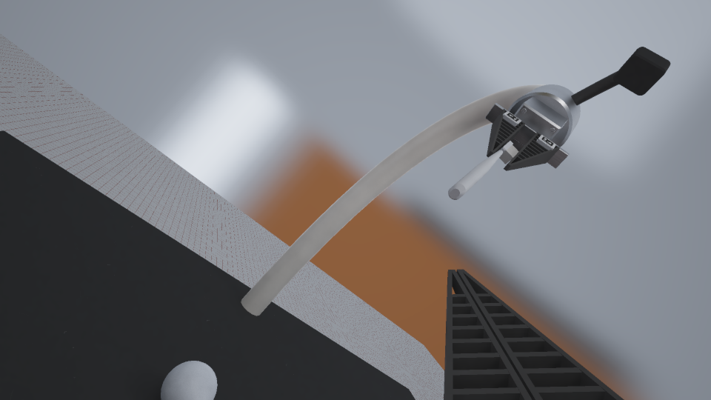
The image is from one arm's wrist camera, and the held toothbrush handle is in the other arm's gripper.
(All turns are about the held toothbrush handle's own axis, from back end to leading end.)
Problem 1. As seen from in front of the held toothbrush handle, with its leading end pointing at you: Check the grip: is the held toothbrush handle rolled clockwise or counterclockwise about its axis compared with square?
clockwise
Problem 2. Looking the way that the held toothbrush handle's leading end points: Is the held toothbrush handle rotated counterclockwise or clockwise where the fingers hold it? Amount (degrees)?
10.8° counterclockwise
